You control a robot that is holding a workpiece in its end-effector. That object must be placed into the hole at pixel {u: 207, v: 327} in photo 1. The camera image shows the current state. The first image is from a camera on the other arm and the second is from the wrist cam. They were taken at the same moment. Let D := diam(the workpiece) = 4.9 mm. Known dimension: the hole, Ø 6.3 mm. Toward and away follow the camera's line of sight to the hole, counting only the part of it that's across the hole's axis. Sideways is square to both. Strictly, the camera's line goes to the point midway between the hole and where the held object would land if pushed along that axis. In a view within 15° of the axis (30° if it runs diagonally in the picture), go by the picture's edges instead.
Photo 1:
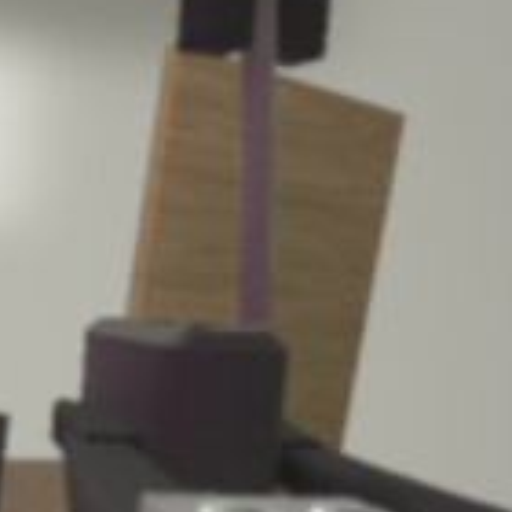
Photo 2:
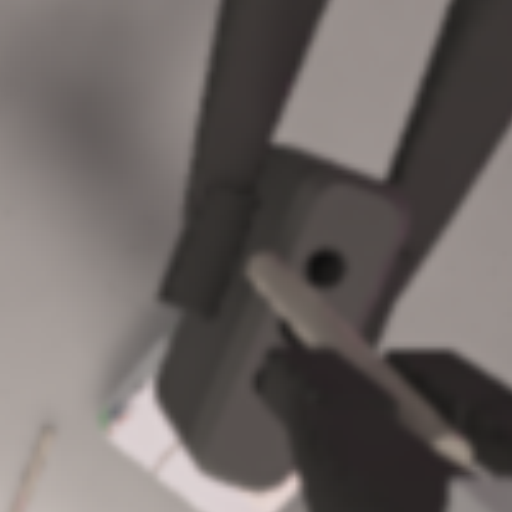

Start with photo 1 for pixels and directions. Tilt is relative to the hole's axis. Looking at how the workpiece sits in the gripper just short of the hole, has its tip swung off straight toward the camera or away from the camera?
Its tip has swung 3° toward the camera.
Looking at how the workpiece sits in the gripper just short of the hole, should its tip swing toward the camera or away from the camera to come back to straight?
Its tip should swing 3° away from the camera.
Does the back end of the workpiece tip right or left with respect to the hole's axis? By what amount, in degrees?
Left, 4 degrees
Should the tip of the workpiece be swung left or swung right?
It should be swung left.
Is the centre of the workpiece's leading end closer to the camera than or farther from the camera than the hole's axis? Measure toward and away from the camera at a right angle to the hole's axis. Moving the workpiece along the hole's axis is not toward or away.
Farther
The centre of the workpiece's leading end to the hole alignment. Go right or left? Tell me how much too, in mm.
Left, 6.3 mm
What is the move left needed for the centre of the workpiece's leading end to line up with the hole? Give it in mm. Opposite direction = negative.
6.3
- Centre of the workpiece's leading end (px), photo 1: [254, 325]
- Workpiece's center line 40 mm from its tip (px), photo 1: [257, 47]
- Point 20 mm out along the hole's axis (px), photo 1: [219, 184]
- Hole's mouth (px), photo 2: [325, 268]
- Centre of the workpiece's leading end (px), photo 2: [265, 268]
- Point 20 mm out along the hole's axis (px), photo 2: [373, 299]
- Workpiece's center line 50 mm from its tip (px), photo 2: [391, 403]
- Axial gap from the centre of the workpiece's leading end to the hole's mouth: 0.4 mm
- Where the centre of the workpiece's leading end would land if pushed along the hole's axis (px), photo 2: [265, 268]
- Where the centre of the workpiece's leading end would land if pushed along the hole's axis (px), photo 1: [254, 327]
